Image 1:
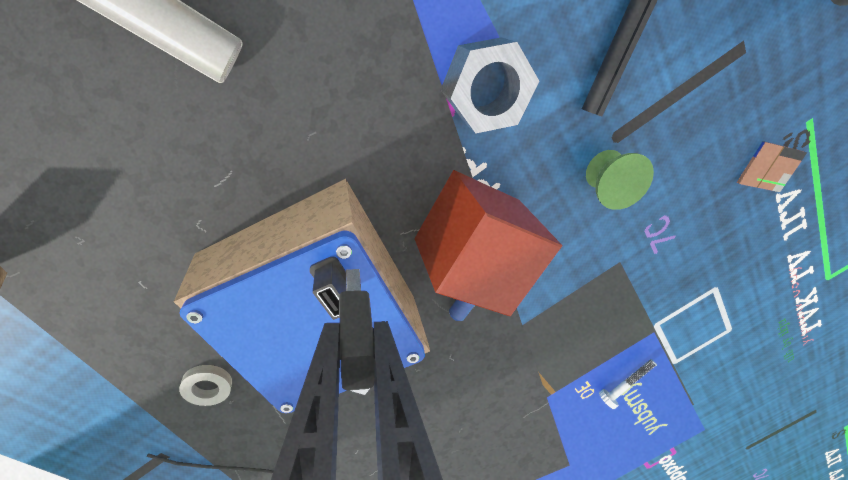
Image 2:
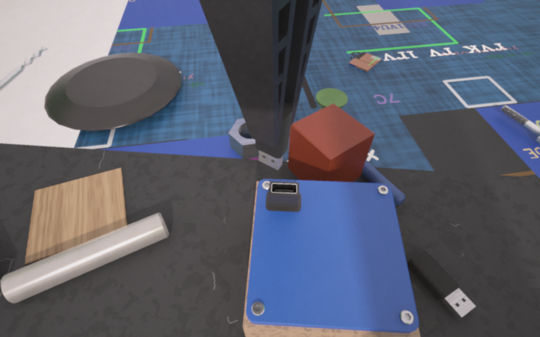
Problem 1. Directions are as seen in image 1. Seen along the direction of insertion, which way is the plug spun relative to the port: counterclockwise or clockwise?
It's spun clockwise.
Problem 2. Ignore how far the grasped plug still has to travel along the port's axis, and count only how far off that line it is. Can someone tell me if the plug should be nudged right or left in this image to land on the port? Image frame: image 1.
It should be nudged left.
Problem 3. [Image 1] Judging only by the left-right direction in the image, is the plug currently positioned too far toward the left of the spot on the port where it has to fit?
No
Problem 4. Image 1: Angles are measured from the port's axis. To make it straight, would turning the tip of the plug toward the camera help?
No
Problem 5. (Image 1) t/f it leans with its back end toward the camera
false
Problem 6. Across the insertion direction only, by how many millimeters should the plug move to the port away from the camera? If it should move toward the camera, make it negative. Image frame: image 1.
+13.0 mm
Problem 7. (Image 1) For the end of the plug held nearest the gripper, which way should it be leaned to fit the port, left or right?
left
